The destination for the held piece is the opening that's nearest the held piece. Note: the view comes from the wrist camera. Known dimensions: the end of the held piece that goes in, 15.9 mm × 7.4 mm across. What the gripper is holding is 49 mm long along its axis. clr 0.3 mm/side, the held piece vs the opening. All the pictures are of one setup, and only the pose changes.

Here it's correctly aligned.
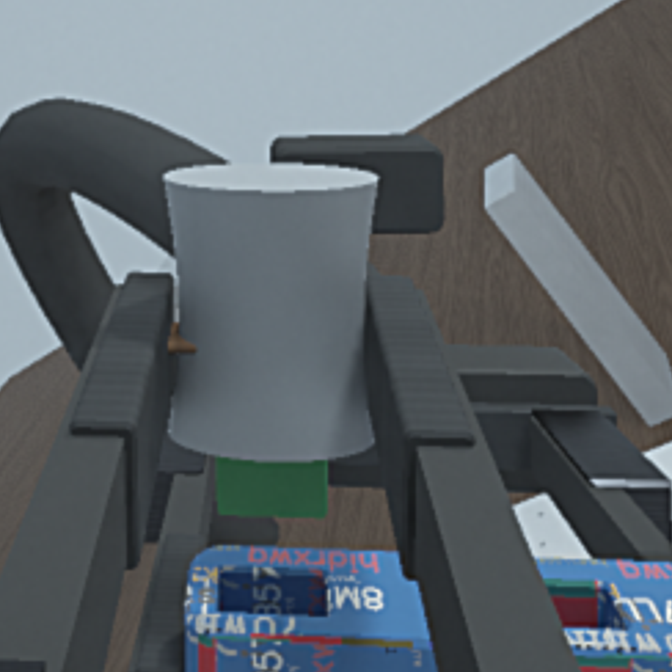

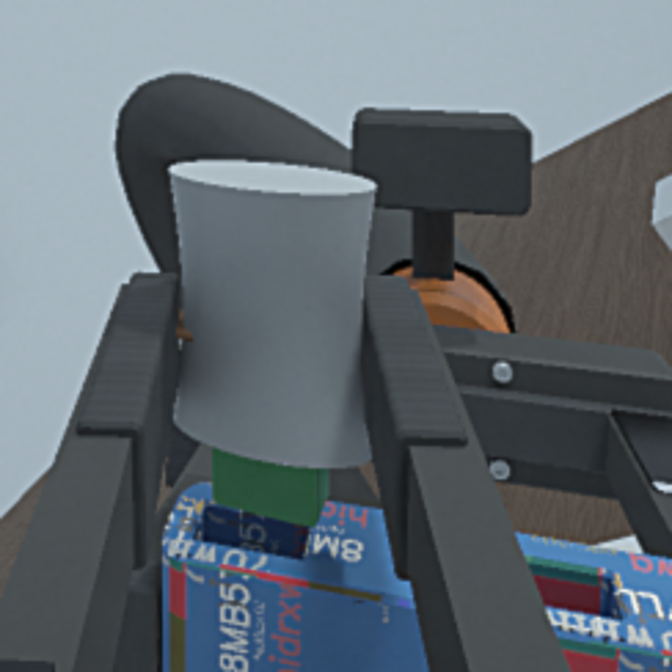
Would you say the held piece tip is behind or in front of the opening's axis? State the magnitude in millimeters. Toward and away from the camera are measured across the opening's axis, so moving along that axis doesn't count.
0 mm
